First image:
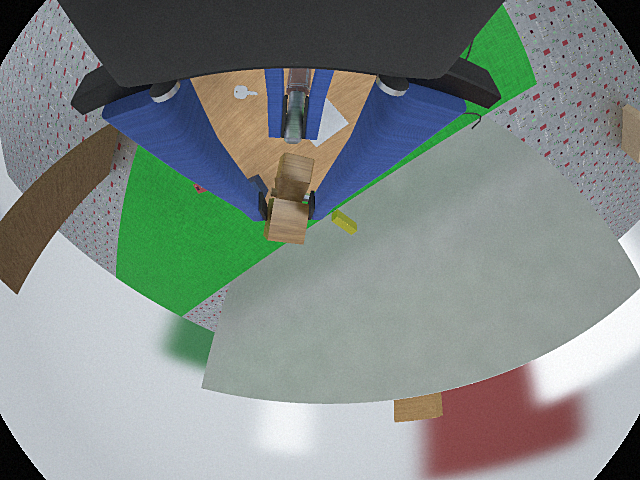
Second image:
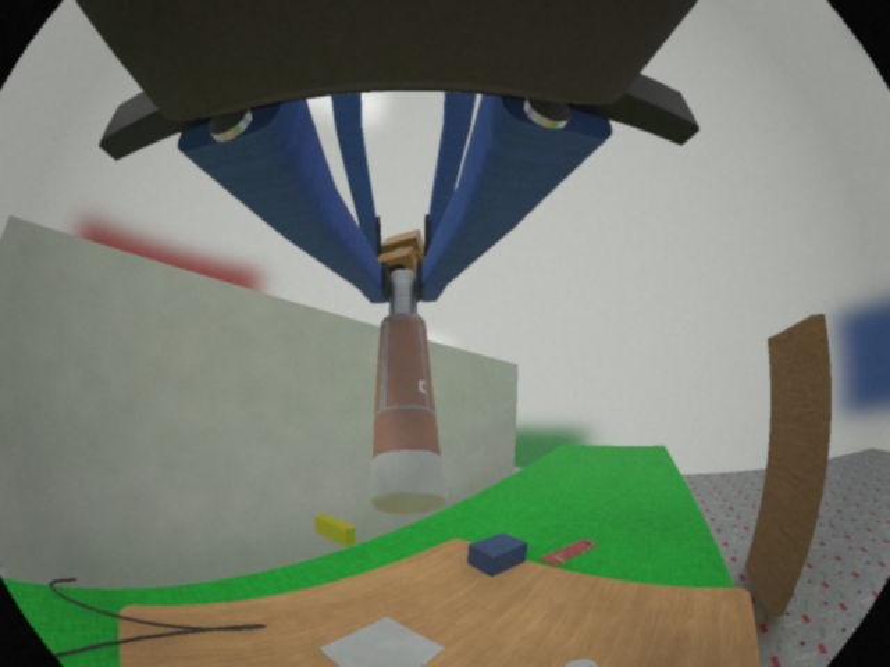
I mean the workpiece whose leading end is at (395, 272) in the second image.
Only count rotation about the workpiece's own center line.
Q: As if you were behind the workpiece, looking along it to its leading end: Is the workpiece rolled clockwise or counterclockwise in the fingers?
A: Clockwise
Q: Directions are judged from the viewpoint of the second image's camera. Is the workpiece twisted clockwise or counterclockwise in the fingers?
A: Counterclockwise
